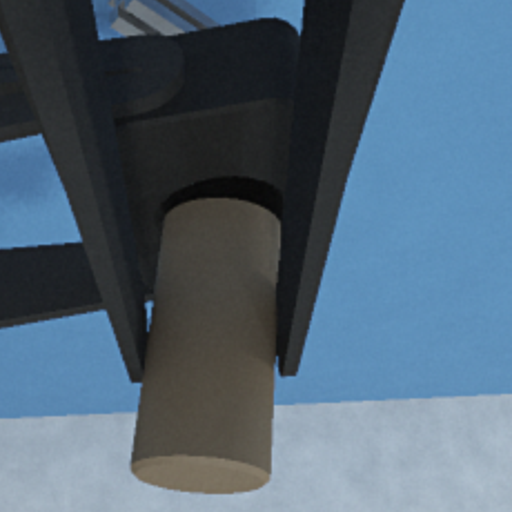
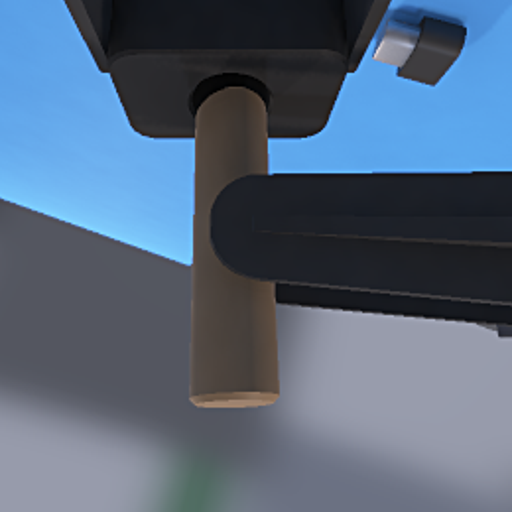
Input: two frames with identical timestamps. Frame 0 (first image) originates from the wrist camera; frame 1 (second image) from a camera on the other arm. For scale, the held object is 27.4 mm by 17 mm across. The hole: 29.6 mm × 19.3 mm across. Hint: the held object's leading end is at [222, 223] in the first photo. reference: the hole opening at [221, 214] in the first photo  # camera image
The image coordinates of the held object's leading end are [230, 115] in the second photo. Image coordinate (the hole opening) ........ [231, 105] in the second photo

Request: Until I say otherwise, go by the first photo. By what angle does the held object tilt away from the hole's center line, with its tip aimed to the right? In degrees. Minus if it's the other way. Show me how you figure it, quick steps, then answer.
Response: Tip at [222, 223]
50 mm back along its center line: [205, 411]
If it were straight, that would be at [231, 411]
The difference has a component of 26.3 px to the left
At about 4.96 px/mm, that's 26.3 / 4.96 = 5.3 mm
Its rear end leans asin(5.3 / 50) = 6° that way, so its tip points to the right
So: 6
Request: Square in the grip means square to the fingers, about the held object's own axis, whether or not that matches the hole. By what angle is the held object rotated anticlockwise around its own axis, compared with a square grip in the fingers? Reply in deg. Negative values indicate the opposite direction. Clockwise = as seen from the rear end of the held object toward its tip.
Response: -1
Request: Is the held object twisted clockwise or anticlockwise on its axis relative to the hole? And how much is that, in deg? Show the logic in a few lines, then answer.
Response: Across its tip, its midline runs from [169, 221] to [275, 225]
Matched to the hole, that would run from [170, 226] to [275, 220]
So it's rolled about 8° clockwise
So: Clockwise, 8°
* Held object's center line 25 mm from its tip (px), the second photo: [231, 210]
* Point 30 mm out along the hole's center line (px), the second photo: [231, 223]
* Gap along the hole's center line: 2.7 mm
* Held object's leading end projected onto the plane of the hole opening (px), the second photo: [230, 105]
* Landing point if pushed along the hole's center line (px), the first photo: [221, 214]
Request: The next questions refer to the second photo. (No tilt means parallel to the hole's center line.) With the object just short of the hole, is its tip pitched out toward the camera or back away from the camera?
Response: Back away from the camera
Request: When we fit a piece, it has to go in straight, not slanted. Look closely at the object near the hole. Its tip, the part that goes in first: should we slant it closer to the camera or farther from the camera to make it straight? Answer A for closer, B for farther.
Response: A
